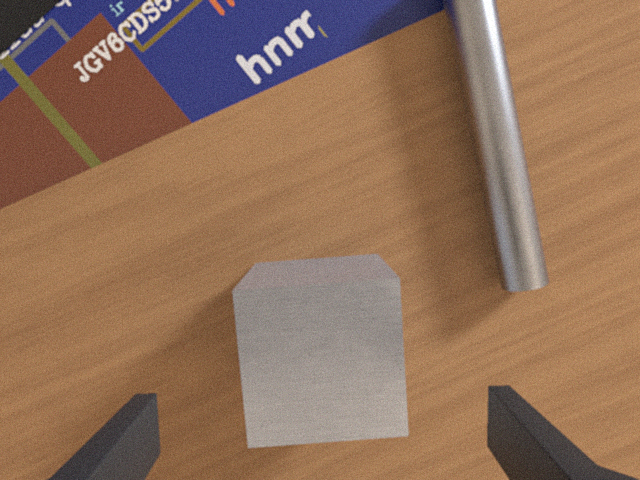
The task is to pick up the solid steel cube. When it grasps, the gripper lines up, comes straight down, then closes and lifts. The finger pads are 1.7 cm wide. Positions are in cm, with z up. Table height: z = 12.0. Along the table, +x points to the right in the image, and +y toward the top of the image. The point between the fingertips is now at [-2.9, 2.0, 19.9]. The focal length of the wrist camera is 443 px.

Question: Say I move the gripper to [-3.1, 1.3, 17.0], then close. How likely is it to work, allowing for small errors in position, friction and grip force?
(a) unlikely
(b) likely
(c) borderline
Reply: c

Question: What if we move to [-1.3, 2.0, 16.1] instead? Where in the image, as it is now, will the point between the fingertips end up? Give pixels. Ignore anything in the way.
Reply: [370, 363]

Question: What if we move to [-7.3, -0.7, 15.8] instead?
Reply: [200, 433]
